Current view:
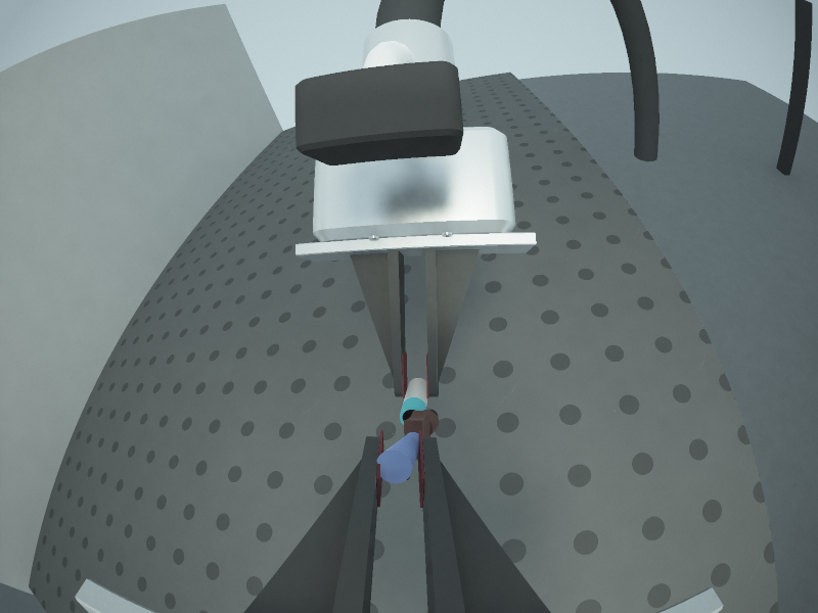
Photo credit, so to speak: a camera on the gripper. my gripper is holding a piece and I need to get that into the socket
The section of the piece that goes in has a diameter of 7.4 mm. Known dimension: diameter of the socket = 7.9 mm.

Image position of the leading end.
[429, 417]
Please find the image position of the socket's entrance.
[412, 417]
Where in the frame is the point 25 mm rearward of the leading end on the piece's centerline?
[418, 432]
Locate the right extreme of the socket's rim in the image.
[420, 419]
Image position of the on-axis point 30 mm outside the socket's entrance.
[402, 458]
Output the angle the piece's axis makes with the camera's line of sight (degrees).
16
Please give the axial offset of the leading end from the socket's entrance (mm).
4.2
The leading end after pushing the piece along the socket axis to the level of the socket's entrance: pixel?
[430, 412]
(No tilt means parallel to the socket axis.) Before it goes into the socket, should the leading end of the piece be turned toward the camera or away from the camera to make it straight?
toward
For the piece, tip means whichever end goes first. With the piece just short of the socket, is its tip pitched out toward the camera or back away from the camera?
Back away from the camera
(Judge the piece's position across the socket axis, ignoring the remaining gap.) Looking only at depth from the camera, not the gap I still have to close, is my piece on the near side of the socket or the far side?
It's on the near side.
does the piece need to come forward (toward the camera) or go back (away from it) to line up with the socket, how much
back, 4.4 mm
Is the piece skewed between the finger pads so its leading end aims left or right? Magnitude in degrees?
13 deg right
